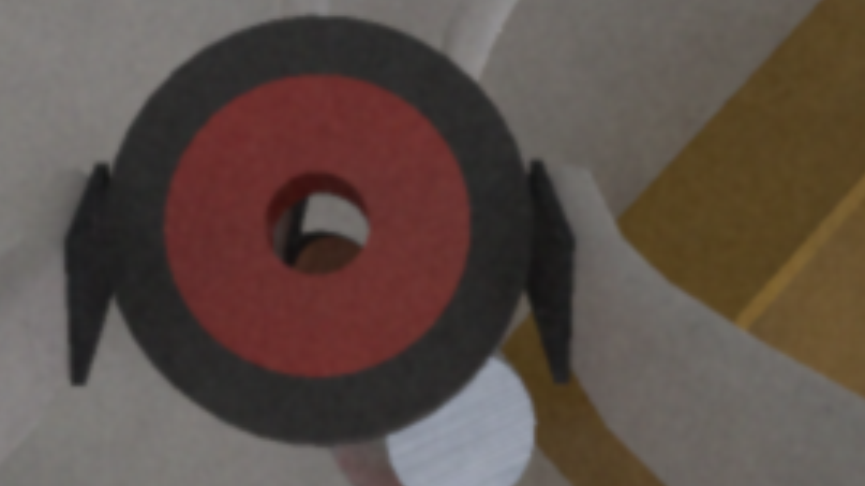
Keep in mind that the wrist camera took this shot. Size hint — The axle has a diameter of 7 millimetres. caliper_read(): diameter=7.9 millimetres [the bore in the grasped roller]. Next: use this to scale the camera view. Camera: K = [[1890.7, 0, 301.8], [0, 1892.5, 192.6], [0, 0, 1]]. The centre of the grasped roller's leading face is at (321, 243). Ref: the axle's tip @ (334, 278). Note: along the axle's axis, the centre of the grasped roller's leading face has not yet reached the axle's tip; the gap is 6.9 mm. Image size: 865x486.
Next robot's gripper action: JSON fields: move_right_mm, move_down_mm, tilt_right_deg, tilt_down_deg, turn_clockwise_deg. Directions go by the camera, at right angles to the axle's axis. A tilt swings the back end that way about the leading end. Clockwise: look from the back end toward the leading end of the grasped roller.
{"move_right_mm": 1.3, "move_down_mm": 2.4, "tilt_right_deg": 4, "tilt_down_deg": 5, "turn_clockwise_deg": 0}
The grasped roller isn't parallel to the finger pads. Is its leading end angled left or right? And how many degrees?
right, 2°
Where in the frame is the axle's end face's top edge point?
(334, 236)
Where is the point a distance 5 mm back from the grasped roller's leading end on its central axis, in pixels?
(319, 233)
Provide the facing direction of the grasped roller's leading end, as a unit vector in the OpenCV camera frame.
[0.05, 0.19, 0.98]
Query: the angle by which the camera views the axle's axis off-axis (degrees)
4°
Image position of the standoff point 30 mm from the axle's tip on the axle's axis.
(353, 254)
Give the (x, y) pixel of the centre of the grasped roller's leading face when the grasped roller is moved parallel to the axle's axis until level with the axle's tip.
(318, 249)
